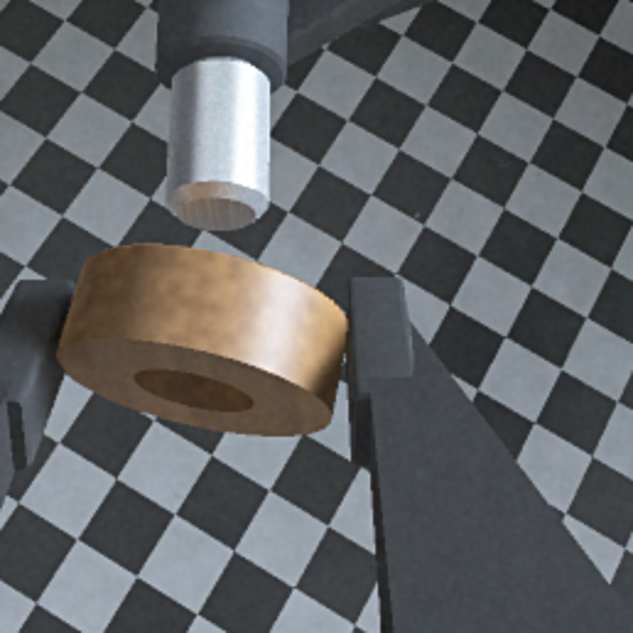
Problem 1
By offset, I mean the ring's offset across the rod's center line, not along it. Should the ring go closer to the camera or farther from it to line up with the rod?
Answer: Closer
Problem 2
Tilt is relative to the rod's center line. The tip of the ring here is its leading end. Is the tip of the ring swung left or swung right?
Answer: It's swung right.
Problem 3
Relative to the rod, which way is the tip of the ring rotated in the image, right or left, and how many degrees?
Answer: Right, 11 degrees
